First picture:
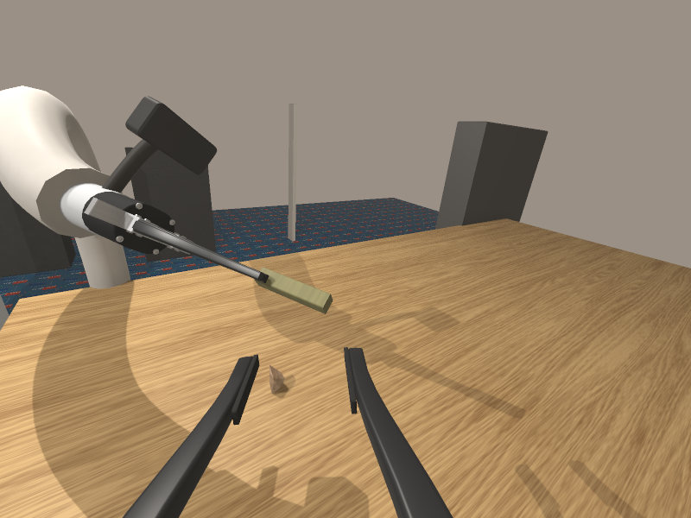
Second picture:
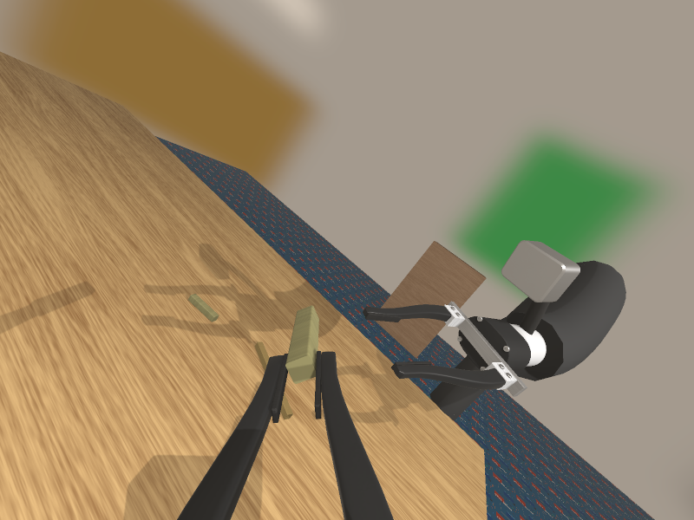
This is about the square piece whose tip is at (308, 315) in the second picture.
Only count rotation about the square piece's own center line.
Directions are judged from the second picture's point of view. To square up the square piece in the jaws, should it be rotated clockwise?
Yes

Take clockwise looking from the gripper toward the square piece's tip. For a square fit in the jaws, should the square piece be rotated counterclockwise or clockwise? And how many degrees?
Clockwise, 17.8°

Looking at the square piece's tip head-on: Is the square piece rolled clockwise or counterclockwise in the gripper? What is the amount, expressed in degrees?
Clockwise, 17.8°

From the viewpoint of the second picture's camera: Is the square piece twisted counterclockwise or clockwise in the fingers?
Counterclockwise
